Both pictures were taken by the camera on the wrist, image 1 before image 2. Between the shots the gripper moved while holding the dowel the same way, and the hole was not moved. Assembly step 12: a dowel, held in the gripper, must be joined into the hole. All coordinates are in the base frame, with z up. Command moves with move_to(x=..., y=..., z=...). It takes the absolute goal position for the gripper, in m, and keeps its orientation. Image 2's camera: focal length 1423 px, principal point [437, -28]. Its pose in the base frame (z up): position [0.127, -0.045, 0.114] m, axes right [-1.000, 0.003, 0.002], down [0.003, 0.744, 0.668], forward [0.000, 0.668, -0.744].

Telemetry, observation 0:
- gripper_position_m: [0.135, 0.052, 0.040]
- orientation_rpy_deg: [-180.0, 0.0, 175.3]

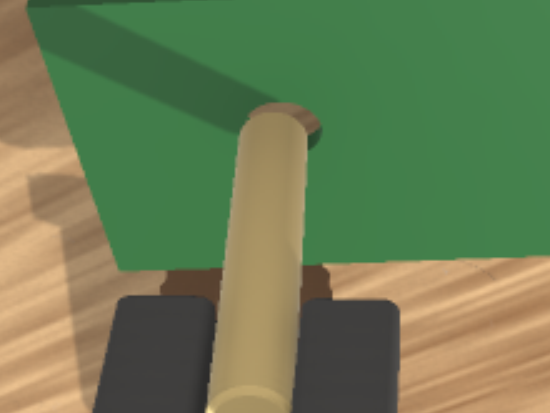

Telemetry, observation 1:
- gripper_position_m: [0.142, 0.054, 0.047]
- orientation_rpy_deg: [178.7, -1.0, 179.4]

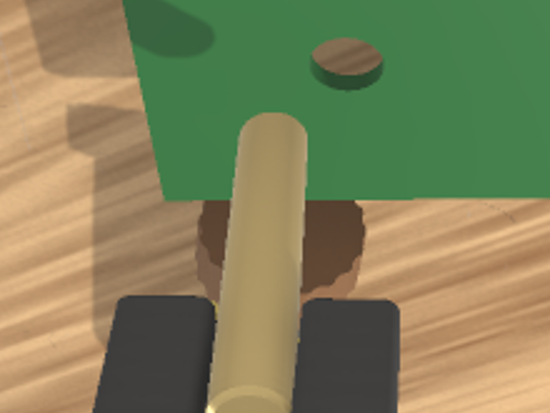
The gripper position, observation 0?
[0.135, 0.052, 0.040]
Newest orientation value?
[178.7, -1.0, 179.4]
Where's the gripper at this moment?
[0.142, 0.054, 0.047]
